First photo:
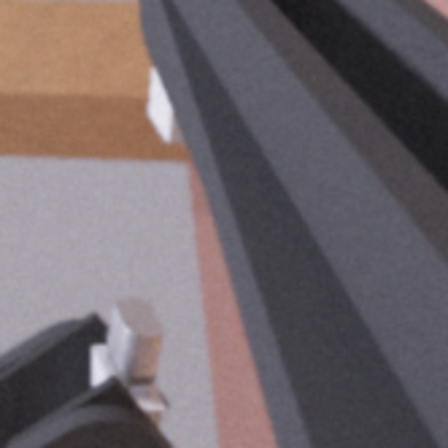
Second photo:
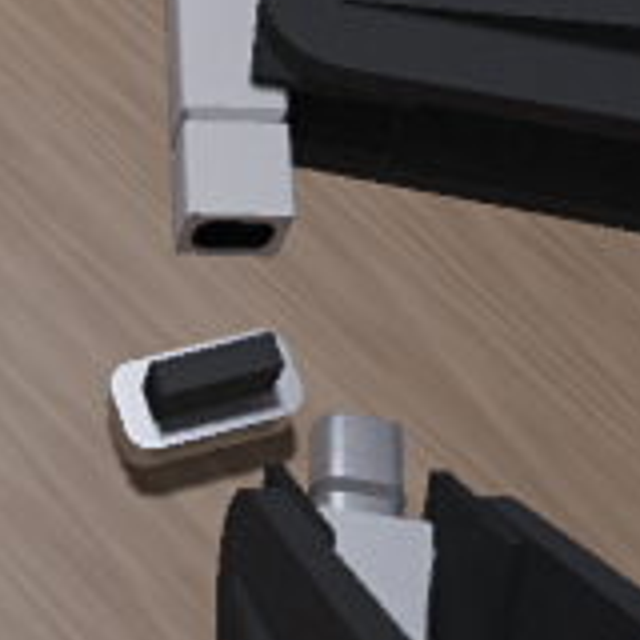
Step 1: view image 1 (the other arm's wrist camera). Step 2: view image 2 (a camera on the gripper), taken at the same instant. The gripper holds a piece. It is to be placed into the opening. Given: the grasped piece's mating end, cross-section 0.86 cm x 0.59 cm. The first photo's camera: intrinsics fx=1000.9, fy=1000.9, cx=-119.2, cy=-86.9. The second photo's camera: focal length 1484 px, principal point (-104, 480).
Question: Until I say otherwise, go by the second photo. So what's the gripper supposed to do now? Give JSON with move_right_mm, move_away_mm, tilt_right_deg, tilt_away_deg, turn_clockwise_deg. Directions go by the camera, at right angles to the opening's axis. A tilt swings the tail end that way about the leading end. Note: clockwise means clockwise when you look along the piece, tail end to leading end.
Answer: {"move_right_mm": -10.9, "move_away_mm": 4.4, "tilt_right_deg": 4, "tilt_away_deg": 4, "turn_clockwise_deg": -6}
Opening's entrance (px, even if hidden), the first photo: (187, 127)
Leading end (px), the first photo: (138, 316)
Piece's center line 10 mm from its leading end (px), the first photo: (128, 373)
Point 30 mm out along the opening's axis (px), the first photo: (170, 309)
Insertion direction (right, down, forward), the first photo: [0.03, -0.98, -0.19]
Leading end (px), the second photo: (355, 428)
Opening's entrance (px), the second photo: (232, 235)
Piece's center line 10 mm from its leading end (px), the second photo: (355, 522)
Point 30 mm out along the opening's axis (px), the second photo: (246, 494)
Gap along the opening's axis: 25.5 mm
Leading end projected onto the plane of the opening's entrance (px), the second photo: (336, 202)
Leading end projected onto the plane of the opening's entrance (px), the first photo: (152, 151)

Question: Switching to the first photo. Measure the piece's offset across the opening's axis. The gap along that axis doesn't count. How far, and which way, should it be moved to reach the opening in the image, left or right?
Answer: 4.5 mm right

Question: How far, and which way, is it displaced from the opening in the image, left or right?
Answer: 4.5 mm left
